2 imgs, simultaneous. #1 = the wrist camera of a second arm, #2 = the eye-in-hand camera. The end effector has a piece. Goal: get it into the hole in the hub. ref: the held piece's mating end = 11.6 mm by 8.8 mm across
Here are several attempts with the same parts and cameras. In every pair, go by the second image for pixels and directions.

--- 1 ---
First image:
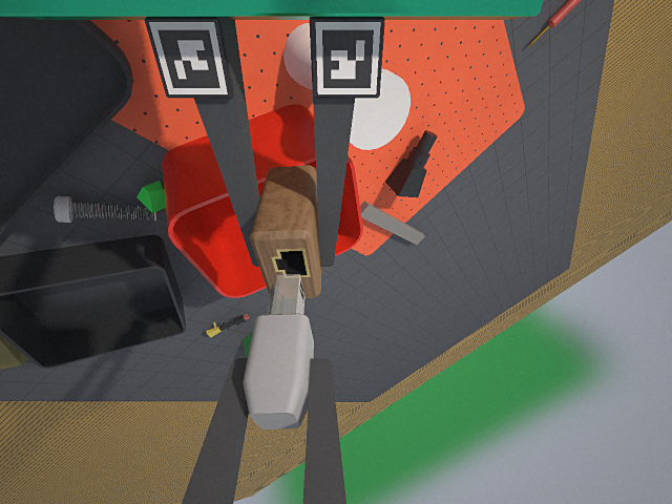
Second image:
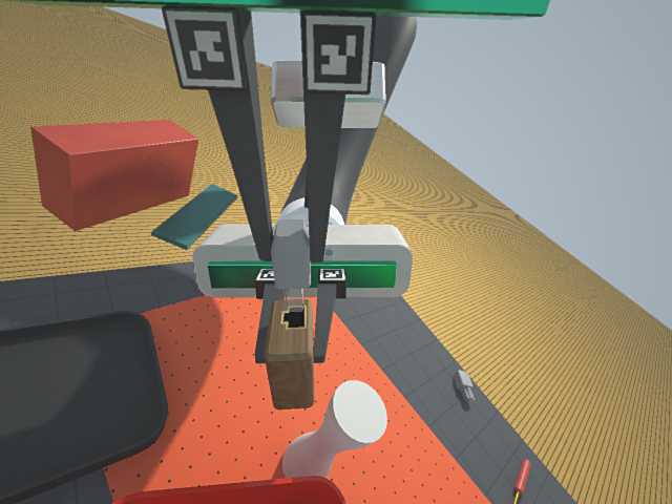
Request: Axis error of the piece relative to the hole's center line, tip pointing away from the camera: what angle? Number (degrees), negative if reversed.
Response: 0
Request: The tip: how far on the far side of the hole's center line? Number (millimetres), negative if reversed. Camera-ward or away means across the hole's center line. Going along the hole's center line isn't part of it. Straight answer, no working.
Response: 0.0
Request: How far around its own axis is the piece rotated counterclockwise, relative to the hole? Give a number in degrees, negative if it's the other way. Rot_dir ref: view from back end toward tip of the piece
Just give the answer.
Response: 0
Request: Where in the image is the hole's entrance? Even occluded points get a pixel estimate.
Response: [296, 317]
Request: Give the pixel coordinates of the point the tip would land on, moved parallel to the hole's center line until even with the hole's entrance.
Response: [296, 317]
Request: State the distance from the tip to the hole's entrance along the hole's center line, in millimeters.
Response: 9.1 mm

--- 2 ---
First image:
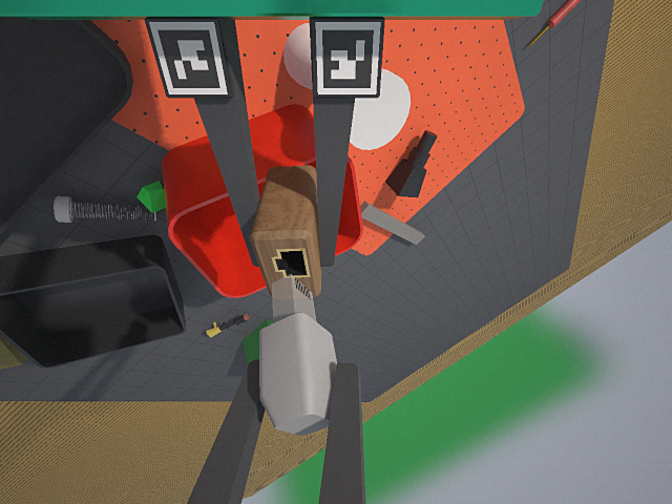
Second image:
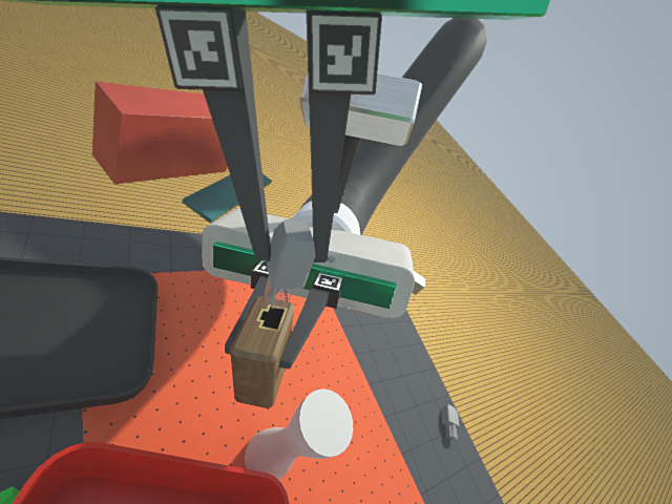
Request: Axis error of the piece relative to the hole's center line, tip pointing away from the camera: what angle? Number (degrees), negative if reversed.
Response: 3
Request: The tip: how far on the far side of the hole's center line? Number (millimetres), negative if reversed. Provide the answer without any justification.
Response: 1.3
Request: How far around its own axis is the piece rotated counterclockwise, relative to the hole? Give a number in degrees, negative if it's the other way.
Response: 25
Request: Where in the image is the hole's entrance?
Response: [273, 317]
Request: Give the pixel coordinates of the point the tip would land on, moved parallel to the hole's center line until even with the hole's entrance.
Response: [276, 315]
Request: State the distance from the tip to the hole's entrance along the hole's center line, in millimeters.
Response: 11.0 mm

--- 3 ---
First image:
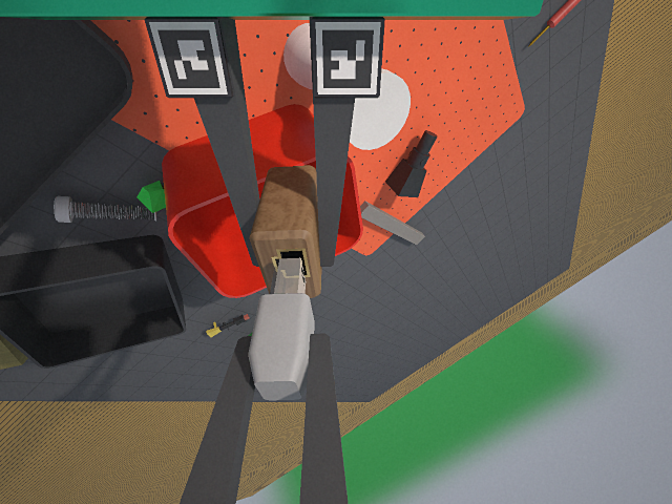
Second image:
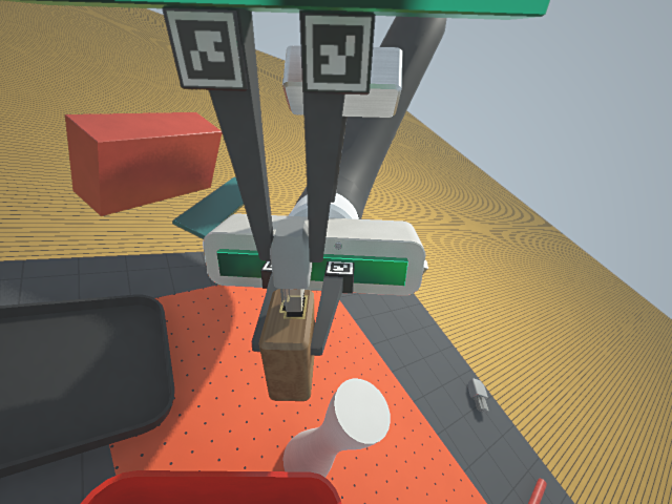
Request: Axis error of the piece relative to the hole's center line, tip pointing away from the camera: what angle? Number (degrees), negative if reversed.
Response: 0
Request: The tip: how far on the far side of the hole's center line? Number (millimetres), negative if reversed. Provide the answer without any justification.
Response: 0.0
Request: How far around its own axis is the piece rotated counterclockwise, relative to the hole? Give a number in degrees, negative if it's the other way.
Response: 0
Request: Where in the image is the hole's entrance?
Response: [296, 306]
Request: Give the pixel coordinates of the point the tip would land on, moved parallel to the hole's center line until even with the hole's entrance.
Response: [296, 306]
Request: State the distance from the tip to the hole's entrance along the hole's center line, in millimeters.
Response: 2.7 mm
